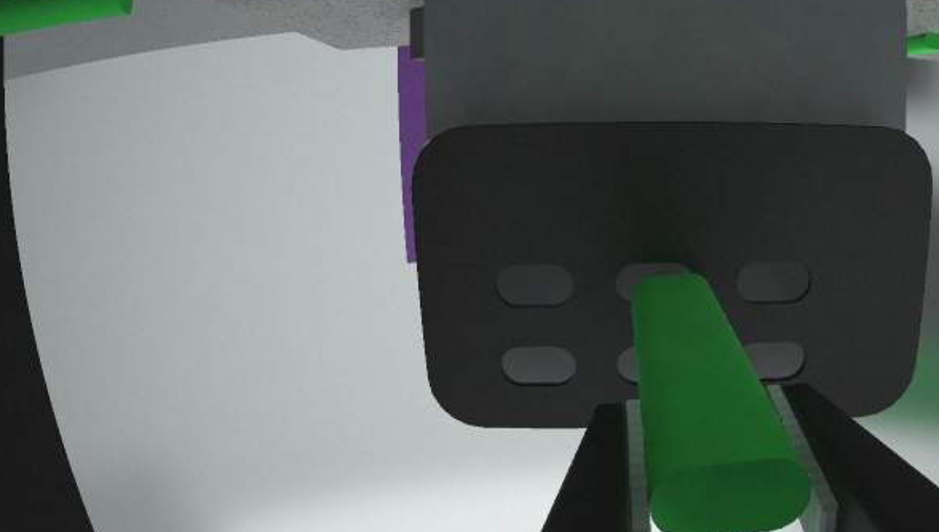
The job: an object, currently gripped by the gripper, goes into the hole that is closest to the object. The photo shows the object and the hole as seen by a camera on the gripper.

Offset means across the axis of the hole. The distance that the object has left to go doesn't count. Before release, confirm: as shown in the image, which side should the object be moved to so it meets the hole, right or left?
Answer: Left
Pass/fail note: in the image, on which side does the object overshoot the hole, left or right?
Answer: Right
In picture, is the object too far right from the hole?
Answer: Yes
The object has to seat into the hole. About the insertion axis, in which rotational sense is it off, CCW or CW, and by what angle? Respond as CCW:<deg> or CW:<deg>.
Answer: CCW:4.8
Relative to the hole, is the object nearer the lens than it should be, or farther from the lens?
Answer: Farther
